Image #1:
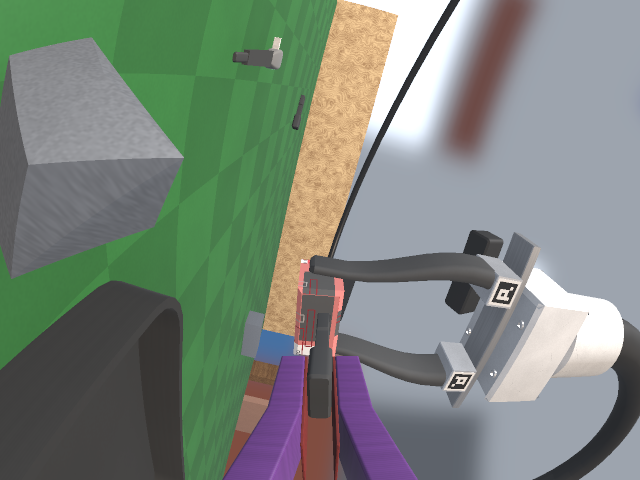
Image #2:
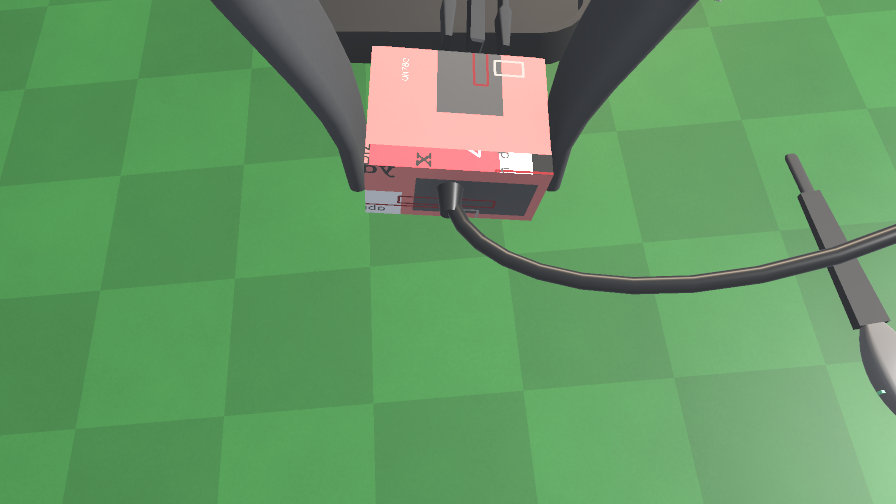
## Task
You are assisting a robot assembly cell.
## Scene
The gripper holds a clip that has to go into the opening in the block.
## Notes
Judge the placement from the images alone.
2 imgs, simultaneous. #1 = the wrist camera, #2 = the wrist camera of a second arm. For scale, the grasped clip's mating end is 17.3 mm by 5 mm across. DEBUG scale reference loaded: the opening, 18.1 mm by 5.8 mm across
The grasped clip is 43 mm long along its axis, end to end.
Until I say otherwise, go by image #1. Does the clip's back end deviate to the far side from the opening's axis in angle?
No
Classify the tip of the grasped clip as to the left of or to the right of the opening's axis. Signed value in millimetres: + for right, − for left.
0.5
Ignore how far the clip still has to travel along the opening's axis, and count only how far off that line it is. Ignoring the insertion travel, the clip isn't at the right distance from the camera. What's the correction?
Move it farther from the camera.
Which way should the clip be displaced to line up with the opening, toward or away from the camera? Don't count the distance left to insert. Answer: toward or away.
away
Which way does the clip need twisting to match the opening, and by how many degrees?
Clockwise, 5.2°
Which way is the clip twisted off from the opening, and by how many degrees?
Counterclockwise, 5.2°
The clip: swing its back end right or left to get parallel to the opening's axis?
Right
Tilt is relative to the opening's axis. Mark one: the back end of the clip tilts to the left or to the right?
left
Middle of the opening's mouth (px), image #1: (322, 329)
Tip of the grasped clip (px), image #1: (323, 328)
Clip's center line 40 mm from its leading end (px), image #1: (319, 393)
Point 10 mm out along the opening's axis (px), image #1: (322, 343)
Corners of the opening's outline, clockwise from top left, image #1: (317, 313), (330, 313), (326, 345), (314, 344)
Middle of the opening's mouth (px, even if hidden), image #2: (450, 68)
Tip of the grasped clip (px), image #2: (475, 47)
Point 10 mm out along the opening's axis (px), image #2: (450, 35)
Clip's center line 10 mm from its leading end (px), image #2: (475, 17)
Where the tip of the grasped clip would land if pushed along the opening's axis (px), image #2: (475, 71)
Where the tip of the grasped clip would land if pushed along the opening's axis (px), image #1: (323, 319)
